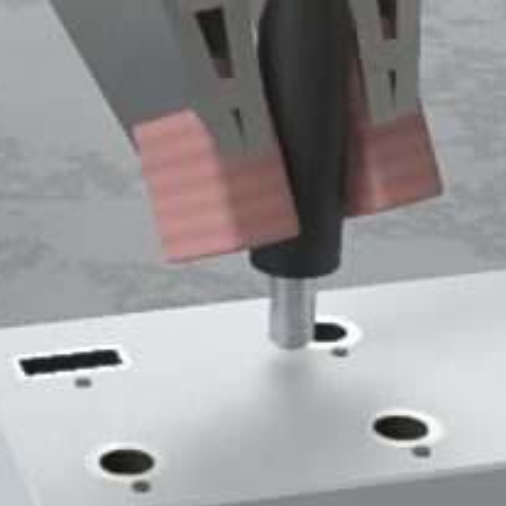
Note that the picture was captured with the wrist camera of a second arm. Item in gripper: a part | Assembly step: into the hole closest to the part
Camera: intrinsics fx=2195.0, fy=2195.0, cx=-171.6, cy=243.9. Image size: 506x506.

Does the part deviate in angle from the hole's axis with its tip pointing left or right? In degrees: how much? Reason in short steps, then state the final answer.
Tip at [290, 343]
30 mm back along its center line: [301, 111]
If it were straight, that would be at [297, 111]
The difference has a component of 4.6 px right
At about 8.79 px/mm, that's 4.6 / 8.79 = 0.5 mm
Its tail end leans asin(0.5 / 30) = 1° that way, so its tip points left
=> 1° left
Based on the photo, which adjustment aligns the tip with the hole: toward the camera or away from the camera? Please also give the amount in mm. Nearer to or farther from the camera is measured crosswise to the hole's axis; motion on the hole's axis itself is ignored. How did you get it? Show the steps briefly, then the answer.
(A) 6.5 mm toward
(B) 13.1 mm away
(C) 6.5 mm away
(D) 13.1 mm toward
Tip at [290, 343], hole at [322, 332]
Gap along the axis ≈ 1.6 mm
Pushed straight in, it lands at [290, 354]
Its miss has a component of 23.4 px toward the camera
Scale that way ≈ 3.58 px/mm
Offset = 23.4 / 3.58 = 6.5 mm
=> C
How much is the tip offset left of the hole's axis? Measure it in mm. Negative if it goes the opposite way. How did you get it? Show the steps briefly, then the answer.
Tip at [290, 343], hole at [322, 332]
Gap along the axis ≈ 1.6 mm
Pushed straight in, it lands at [290, 354]
Its miss has a component of 31.2 px left
Scale that way ≈ 8.31 px/mm
Offset = 31.2 / 8.31 = 3.8 mm
=> 3.8
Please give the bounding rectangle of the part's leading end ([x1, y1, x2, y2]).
[274, 336, 307, 350]
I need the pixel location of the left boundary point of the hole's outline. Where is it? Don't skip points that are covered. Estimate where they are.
[296, 331]
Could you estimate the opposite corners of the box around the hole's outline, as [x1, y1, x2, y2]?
[296, 321, 348, 343]
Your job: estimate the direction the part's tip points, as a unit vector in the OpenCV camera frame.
[0.04, 0.92, 0.40]
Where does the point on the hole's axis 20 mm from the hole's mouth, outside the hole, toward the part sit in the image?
[327, 183]
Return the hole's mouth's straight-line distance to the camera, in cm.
28.0 cm
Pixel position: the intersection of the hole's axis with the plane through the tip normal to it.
[322, 321]
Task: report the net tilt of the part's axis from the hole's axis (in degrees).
1
